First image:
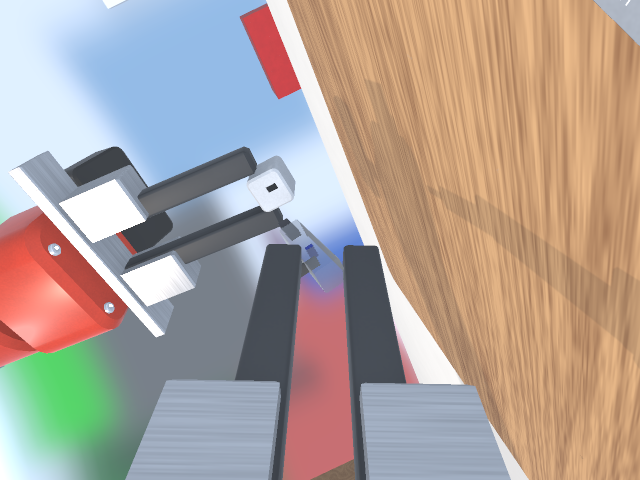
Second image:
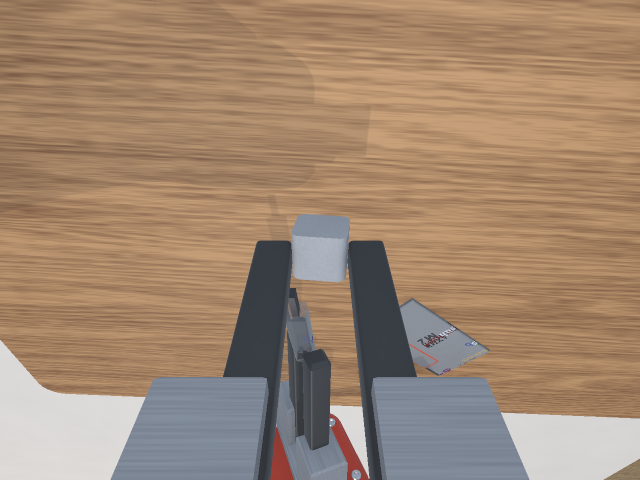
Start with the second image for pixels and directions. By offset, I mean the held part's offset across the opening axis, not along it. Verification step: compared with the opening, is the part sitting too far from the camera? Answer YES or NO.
YES
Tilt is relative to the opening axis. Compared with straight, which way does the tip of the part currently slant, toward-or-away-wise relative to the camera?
Toward the camera
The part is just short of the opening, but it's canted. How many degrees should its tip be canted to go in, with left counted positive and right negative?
-5°
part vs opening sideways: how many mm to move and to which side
11.8 mm, right
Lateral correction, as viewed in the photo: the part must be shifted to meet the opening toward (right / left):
Right
